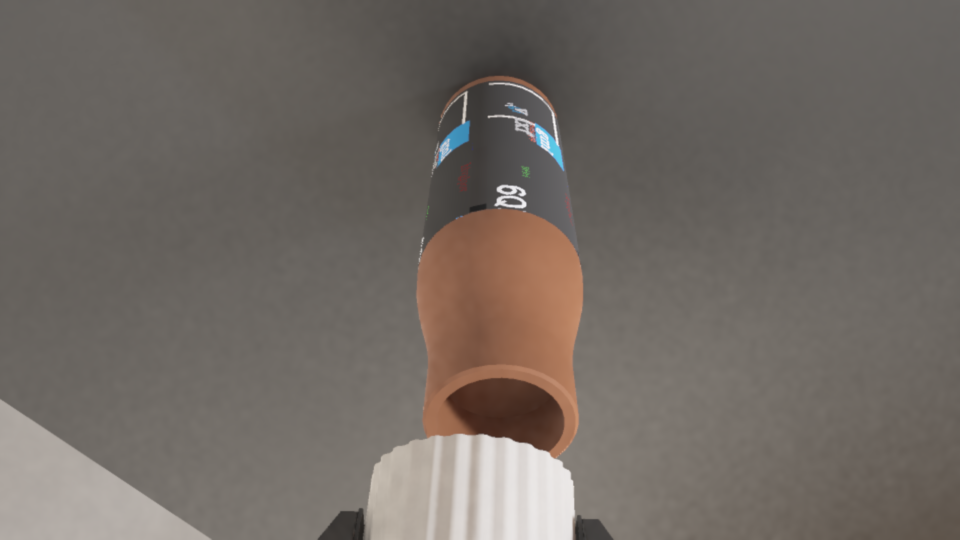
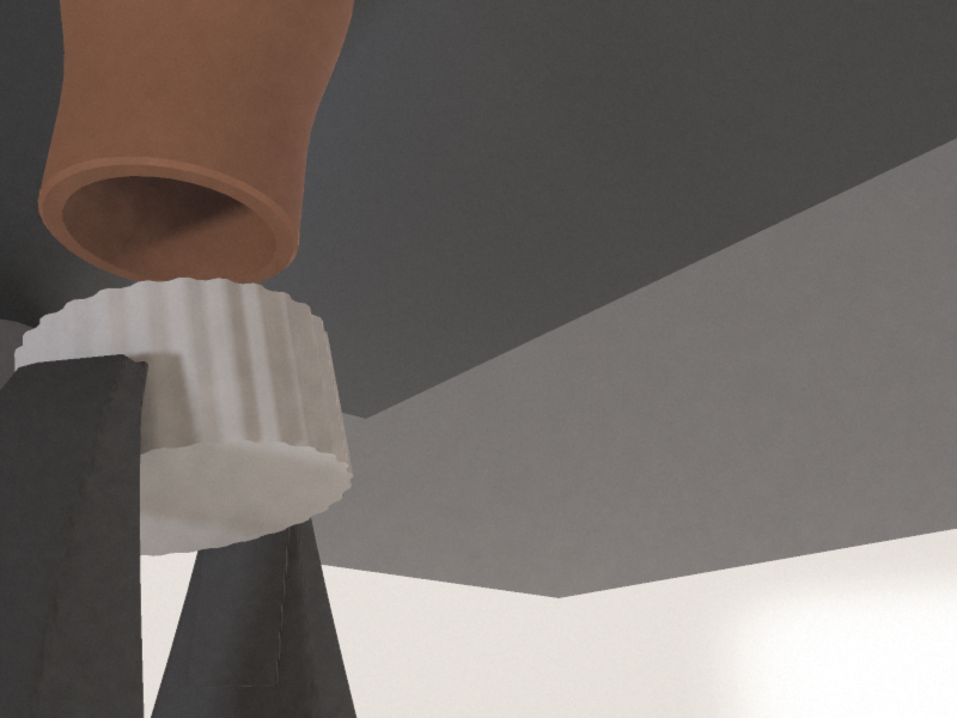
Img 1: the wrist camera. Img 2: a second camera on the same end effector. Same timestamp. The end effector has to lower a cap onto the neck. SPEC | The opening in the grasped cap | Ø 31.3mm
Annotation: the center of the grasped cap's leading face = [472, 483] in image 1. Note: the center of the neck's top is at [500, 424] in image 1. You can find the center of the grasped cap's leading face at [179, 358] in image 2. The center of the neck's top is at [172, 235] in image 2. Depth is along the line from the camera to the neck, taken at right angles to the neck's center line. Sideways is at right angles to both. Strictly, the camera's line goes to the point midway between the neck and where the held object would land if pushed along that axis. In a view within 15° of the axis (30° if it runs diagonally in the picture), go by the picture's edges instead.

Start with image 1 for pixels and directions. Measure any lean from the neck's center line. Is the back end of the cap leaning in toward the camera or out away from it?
away
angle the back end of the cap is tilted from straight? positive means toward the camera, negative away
-13°
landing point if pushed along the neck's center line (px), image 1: [474, 424]
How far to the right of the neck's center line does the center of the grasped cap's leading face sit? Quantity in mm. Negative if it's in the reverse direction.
-5.0
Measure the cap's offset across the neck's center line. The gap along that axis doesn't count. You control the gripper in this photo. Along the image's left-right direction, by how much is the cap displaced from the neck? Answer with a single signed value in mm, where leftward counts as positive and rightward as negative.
+5.0 mm
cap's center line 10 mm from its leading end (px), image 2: [187, 434]
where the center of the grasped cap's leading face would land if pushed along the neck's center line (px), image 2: [194, 255]
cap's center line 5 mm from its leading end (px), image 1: [471, 510]
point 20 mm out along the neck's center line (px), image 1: [500, 512]
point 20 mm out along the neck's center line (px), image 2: [148, 389]
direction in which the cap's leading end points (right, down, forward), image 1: [0.04, -0.75, 0.66]
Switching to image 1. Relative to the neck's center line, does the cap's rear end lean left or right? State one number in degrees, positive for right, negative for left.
-1
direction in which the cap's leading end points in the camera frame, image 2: [-0.23, -0.88, 0.42]
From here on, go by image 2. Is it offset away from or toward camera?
Away
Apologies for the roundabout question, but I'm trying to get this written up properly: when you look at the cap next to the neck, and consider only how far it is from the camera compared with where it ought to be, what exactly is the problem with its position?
It's too far from the camera
